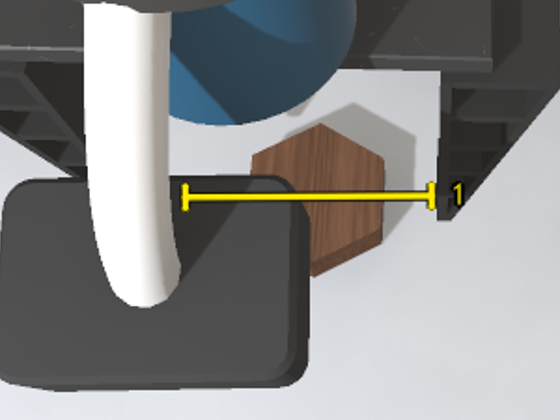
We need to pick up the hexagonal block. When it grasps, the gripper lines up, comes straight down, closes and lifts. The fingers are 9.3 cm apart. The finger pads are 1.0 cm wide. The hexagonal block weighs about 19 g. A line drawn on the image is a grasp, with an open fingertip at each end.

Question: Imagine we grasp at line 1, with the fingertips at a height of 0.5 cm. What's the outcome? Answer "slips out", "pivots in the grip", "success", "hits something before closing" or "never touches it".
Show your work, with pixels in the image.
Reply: Open fingertips: (185, 197) and (431, 195)
Way in: clear.
The fingers overlap it by 1.0 cm from their tips.
Width at the pads: 4.9 cm
Once gripped, the pads press on it head-on.
Weight: about 19 g
Center of mass: (317, 199), 0.2 cm horizontally from the middle of where it's gripped
The pads can hold that.
Answer: success
